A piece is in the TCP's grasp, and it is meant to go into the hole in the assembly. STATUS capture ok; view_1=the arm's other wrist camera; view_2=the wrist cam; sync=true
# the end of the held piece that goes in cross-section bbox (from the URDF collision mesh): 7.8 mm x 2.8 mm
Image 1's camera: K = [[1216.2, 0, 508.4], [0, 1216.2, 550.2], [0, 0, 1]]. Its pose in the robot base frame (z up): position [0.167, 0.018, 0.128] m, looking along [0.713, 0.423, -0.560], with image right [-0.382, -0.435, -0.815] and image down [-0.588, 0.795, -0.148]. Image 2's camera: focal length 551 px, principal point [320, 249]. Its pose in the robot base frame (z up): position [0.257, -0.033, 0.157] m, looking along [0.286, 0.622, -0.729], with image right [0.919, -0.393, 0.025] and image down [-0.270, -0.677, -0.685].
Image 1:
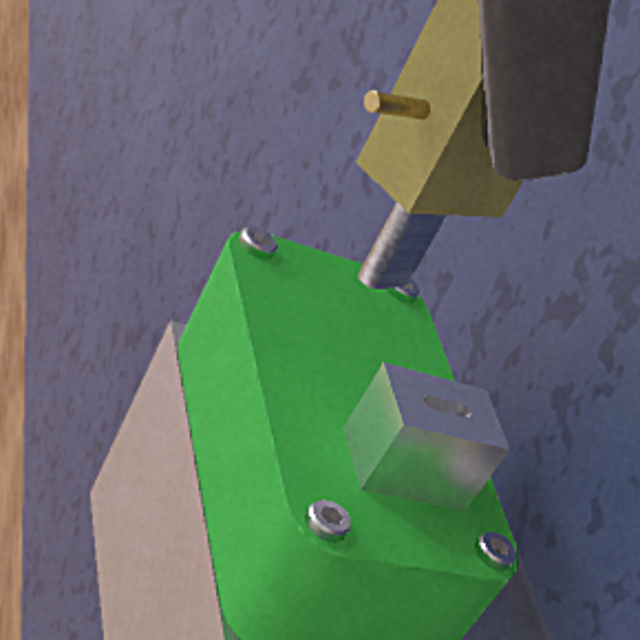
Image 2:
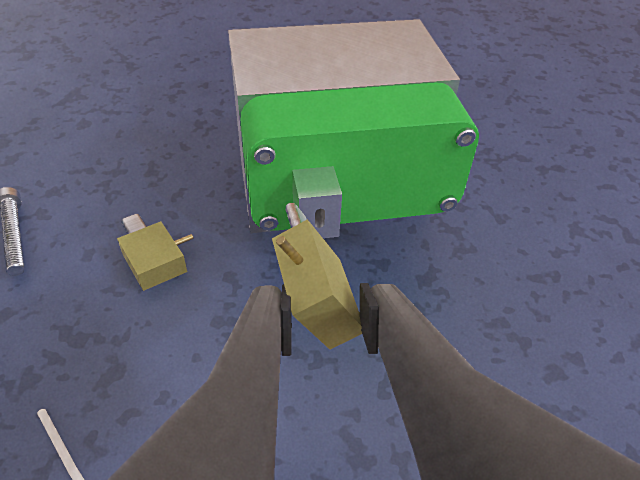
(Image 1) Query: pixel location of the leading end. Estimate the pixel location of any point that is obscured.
[382, 281]
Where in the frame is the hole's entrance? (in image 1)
[447, 406]
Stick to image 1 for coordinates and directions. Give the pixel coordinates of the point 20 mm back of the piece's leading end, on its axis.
[464, 132]
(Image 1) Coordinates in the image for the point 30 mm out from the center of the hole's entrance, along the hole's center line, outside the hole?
[557, 243]
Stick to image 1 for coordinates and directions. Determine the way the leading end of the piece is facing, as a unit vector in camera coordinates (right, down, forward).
[-0.50, 0.69, 0.52]
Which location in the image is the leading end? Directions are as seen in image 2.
[295, 212]
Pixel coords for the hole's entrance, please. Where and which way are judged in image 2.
[319, 218]
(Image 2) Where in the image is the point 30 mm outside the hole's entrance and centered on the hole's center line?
[339, 294]
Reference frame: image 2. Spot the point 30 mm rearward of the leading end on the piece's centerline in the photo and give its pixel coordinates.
[326, 310]
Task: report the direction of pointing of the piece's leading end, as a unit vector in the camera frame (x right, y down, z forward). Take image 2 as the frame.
[-0.25, -0.72, 0.65]
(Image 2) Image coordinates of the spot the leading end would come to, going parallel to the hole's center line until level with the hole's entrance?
[283, 154]
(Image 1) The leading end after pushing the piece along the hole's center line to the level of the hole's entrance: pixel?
[300, 420]
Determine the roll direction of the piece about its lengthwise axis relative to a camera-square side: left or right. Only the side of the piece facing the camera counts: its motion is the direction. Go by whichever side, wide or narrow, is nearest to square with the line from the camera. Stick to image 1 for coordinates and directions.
left
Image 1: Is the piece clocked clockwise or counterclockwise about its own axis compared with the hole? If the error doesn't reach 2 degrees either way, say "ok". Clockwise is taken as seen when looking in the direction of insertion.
counterclockwise
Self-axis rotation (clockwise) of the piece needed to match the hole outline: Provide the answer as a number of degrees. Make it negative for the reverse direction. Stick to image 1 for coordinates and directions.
+28
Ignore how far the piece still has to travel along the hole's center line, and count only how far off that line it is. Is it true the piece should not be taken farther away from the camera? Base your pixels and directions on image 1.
No
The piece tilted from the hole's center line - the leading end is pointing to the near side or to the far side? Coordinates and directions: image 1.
near side
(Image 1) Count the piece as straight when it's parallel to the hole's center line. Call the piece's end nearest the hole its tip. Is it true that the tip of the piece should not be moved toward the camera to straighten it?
Yes
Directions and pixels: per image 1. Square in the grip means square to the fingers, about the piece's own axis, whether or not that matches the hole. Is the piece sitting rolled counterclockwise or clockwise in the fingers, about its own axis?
counterclockwise
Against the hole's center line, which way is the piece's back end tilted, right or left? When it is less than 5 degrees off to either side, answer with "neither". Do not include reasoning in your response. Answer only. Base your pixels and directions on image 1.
neither
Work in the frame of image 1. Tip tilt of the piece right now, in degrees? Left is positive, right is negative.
-2°
